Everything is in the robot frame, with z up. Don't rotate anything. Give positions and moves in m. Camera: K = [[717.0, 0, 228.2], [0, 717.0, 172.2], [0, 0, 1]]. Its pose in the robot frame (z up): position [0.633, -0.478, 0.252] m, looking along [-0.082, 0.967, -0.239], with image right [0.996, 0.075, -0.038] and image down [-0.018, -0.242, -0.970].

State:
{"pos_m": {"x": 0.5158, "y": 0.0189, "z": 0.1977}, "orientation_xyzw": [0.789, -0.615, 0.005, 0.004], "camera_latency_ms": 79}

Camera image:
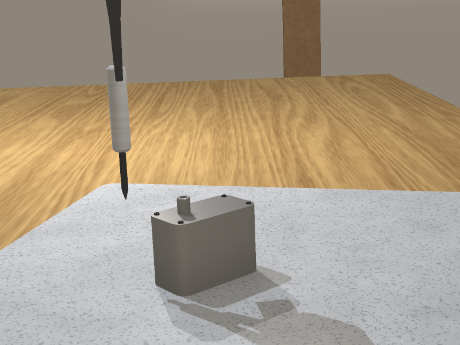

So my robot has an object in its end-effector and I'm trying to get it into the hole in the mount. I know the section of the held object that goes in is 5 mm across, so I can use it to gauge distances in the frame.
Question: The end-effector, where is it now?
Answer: {"x": 0.5158, "y": 0.0189, "z": 0.1977}
